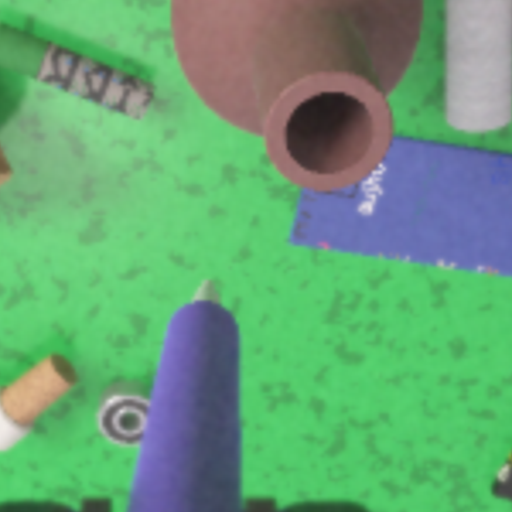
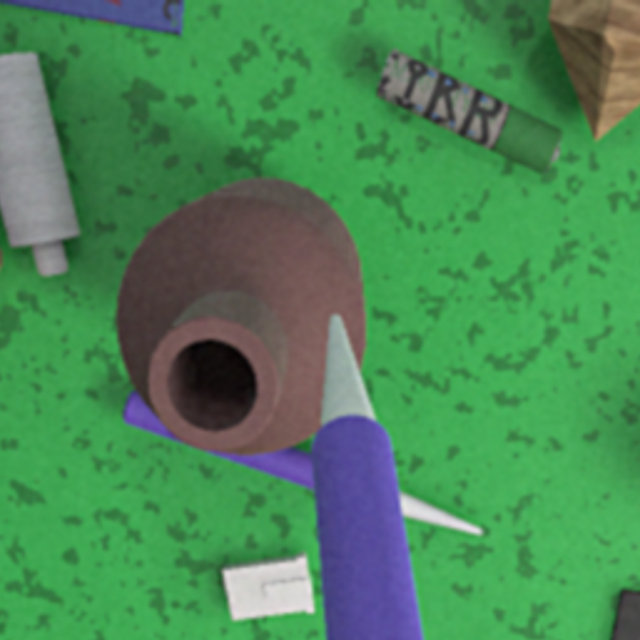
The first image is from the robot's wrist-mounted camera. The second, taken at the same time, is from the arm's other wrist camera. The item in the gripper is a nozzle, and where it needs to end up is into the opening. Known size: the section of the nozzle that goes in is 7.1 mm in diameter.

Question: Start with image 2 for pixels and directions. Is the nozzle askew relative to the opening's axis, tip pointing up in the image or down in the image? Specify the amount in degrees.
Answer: up, 19°
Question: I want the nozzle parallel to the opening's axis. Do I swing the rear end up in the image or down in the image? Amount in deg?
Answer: up, 19°
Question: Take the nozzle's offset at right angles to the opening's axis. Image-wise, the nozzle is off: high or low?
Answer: High
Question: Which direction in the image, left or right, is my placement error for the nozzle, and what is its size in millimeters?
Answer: Right, 19.3 mm
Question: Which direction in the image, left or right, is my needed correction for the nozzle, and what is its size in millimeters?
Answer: Left, 19.3 mm
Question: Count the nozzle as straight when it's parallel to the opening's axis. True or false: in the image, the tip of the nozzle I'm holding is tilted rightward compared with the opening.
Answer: False
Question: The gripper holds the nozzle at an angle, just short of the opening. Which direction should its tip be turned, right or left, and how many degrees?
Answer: Right, 4 degrees
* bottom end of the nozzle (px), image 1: (208, 284)
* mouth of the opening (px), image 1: (329, 133)
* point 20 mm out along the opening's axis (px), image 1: (345, 191)
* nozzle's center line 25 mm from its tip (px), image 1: (204, 325)
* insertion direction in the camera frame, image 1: [0.02, -0.55, 0.83]
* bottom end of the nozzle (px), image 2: (335, 319)
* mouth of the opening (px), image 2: (212, 386)
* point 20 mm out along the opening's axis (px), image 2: (197, 415)
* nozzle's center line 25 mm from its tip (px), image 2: (348, 424)
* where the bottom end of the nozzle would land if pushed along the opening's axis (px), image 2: (337, 295)
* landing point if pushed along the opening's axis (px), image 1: (203, 207)
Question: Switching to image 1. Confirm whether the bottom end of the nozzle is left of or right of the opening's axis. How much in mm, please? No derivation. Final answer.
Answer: left, 21.6 mm
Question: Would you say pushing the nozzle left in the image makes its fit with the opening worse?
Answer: Yes
